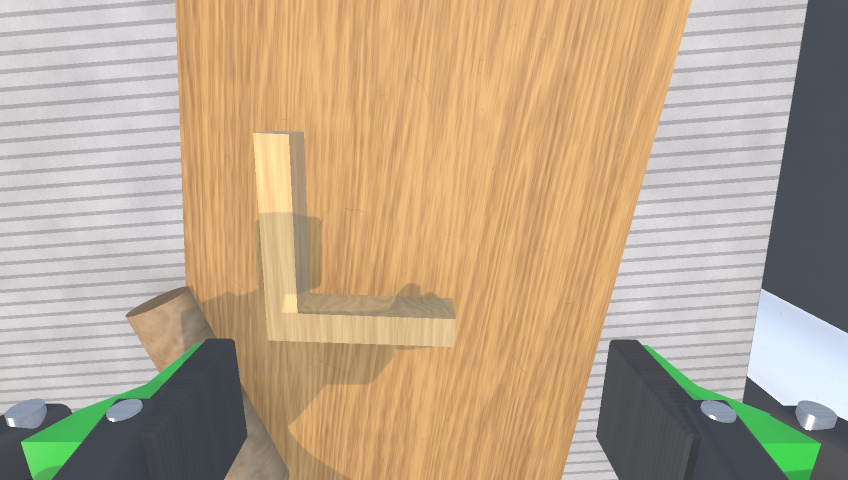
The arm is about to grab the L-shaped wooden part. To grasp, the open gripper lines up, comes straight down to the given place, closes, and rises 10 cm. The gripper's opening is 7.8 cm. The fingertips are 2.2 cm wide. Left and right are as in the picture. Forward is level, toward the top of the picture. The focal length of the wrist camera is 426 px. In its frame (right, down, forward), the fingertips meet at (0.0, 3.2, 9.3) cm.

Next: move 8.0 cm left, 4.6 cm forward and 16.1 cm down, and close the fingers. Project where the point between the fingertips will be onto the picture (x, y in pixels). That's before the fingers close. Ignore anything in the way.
(276, 133)

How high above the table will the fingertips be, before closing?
1.6 cm

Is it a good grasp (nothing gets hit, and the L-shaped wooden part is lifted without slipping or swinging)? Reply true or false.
true

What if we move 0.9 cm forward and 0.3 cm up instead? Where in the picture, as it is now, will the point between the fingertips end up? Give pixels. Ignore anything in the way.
(422, 360)
